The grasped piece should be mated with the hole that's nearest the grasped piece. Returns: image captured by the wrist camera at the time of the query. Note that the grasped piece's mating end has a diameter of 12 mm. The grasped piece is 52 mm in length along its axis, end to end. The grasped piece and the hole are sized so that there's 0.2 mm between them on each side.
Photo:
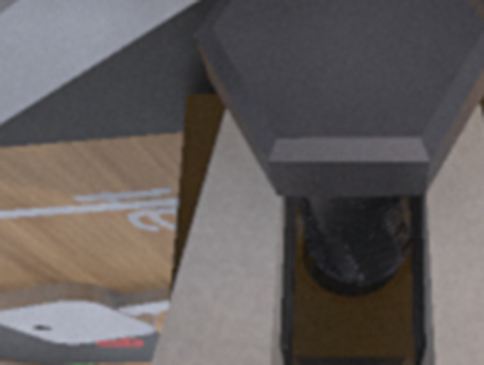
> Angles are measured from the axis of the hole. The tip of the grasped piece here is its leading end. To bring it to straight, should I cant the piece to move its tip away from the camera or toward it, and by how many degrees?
Tip toward the camera, 4°
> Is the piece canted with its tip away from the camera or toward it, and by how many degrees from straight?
Tip away from the camera, 4°
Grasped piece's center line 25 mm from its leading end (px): (355, 159)
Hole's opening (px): (351, 243)
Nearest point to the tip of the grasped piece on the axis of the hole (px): (351, 220)
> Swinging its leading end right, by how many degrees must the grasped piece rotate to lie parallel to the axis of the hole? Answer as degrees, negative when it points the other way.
-1
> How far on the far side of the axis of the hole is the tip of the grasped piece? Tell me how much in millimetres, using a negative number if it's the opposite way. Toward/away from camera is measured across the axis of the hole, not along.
-1.5
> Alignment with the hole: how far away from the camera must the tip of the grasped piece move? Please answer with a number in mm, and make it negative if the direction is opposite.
1.5
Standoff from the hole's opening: 7.8 mm
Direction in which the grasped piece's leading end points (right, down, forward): [0.00, 0.39, 0.92]
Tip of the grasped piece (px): (359, 233)
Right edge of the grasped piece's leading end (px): (410, 233)
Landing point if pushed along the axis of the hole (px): (358, 256)
